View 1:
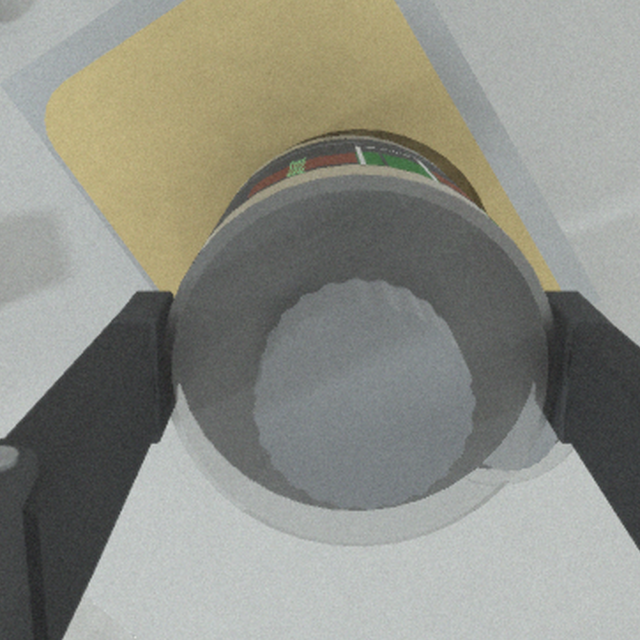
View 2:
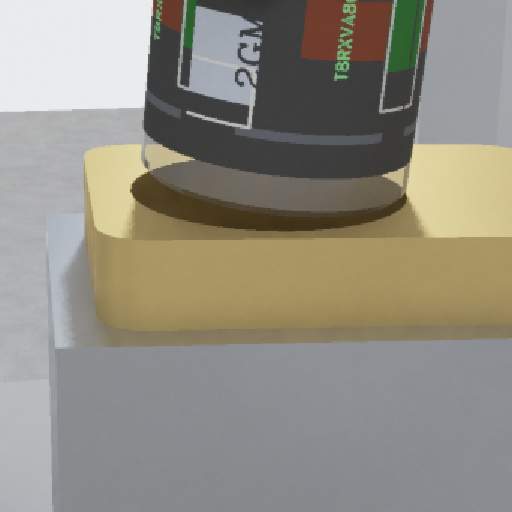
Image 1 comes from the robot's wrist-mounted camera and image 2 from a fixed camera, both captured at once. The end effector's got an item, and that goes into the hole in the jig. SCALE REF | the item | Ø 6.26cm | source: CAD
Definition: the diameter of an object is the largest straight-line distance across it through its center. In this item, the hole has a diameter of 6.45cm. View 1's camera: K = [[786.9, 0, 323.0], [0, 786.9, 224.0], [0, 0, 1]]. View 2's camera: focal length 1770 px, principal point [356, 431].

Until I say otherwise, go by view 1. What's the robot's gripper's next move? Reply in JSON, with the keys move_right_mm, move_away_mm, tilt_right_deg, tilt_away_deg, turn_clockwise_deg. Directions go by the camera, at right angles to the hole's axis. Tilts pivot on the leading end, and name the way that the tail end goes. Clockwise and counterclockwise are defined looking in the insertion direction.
{"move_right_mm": 2.6, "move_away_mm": 0.3, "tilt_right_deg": 0, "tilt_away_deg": 5, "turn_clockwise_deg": 0}
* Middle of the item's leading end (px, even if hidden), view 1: [348, 268]
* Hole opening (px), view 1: [358, 264]
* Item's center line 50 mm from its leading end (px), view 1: [357, 345]
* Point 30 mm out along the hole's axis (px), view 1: [367, 314]
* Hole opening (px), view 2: [269, 190]
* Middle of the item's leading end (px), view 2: [273, 177]
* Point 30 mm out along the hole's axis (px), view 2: [272, 62]
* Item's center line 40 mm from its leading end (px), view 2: [292, 5]
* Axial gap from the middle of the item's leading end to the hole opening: 2.6 mm
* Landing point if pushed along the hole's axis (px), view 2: [273, 188]
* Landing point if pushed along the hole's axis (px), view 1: [347, 264]

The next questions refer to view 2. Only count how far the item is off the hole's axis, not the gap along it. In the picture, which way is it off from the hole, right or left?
right

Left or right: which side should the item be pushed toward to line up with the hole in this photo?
left
